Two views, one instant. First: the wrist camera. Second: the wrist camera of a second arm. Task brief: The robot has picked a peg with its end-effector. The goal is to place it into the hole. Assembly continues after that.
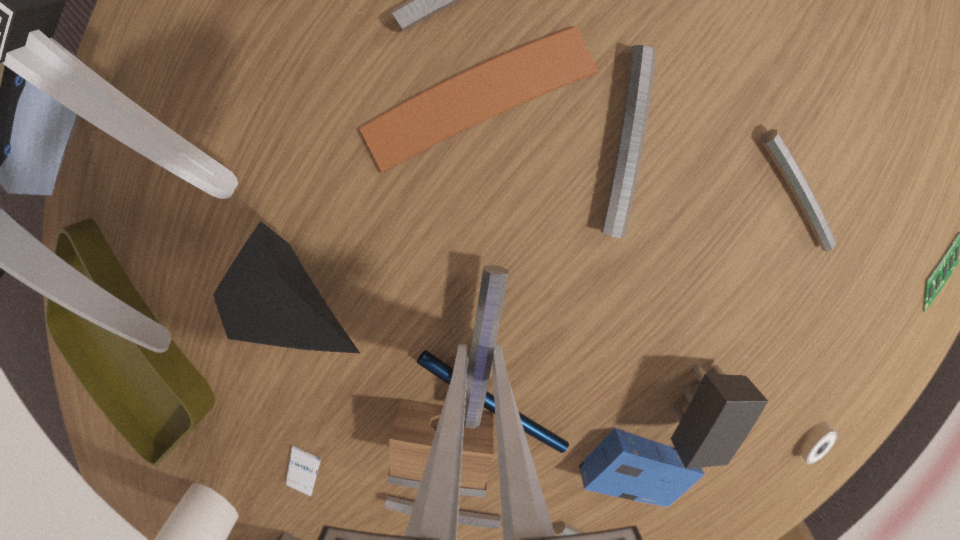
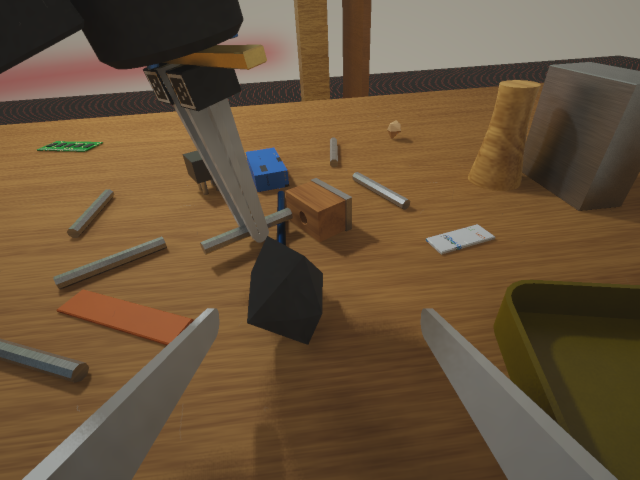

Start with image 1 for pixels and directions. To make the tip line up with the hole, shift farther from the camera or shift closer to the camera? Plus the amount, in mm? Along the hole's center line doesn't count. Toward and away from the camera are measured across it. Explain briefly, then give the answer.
Image 1: tip at x=469, y=421, hole at x=442, y=423
Image 2: tip at x=289, y=213, hole at x=302, y=218
Let g be the gap along the axis, d the offset away from image 1's camera, and s the offset to the right in image 1
s ≈ 10.8 mm
In image 1 it looks 2.3 mm out along the axis: 0.72 g + 0.69 d - 0.03 s = 2.3
In image 2 it looks -6.8 mm across the axis (down is positive): 0.8 d - 0.59 s = -6.8
Solving: g = 4.2 mm, d = -0.5 mm
=> farther, 0.5 mm
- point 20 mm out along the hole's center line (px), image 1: x=447, y=387
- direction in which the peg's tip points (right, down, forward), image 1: [-0.14, 0.93, 0.34]
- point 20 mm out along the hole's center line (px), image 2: x=278, y=228
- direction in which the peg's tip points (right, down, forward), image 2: [0.80, -0.38, 0.46]
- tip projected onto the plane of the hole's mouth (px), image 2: x=294, y=211
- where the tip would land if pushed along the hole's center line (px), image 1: x=468, y=428

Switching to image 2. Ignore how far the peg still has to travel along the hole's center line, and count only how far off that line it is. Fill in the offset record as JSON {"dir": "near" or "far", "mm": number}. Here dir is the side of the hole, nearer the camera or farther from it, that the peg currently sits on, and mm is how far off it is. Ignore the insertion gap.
{"dir": "far", "mm": 8.5}

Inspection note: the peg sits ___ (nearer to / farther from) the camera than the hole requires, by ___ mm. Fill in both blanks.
Farther from, 8.5 mm
